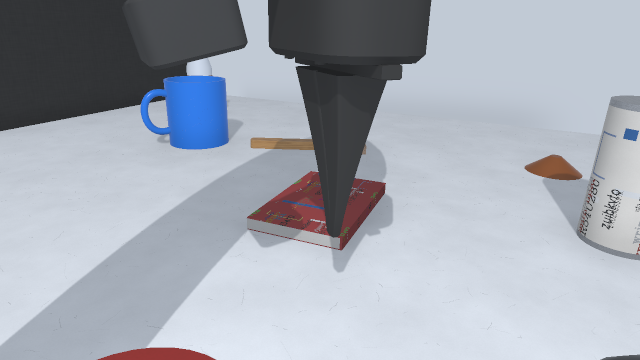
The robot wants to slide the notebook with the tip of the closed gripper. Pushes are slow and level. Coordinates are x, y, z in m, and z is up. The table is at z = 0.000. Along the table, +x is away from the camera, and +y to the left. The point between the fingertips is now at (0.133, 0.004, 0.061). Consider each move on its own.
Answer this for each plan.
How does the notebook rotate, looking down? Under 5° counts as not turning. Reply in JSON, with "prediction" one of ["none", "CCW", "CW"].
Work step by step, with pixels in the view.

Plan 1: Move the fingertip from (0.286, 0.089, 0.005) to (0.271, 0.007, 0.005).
Center of mass: (323, 203)
Path: (236, 210) to (323, 219)
Looking along the push, its line passes 0.033 m right of the center of mass.
Pushing on the right turns it counterclockwise.
Answer: {"prediction": "CCW"}

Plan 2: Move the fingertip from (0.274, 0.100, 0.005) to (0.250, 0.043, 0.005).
Center of mass: (323, 203)
Path: (222, 215) to (281, 228)
Looking along the push, its line passes 0.064 m right of the center of mass.
Pushing on the right turns it counterclockwise.
Answer: {"prediction": "CCW"}

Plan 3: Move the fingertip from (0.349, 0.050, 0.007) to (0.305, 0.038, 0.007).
Center of mass: (323, 203)
Path: (283, 185) to (292, 201)
Looking along the push, its line passes 0.030 m right of the center of mass.
Pushing on the right turns it counterclockwise.
Answer: {"prediction": "CCW"}

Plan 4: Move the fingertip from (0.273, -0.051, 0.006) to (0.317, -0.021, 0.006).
Center of mass: (323, 203)
Path: (385, 218) to (350, 199)
Looking along the push, its line passes 0.030 m right of the center of mass.
Pushing on the right turns it counterclockwise.
Answer: {"prediction": "CCW"}

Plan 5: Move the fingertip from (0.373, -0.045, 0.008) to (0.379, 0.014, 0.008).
Center of mass: (323, 203)
Path: (367, 179) to (316, 176)
Looking along the push, its line passes 0.073 m right of the center of mass.
Pushing on the right turns it counterclockwise.
Answer: {"prediction": "CCW"}

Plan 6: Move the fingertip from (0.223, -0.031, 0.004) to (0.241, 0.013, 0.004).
Center of mass: (323, 203)
Path: (369, 246) to (316, 234)
Looking along the push, its line passes 0.061 m left of the center of mass.
Pushing on the left turns it clockwise.
Answer: {"prediction": "CW"}
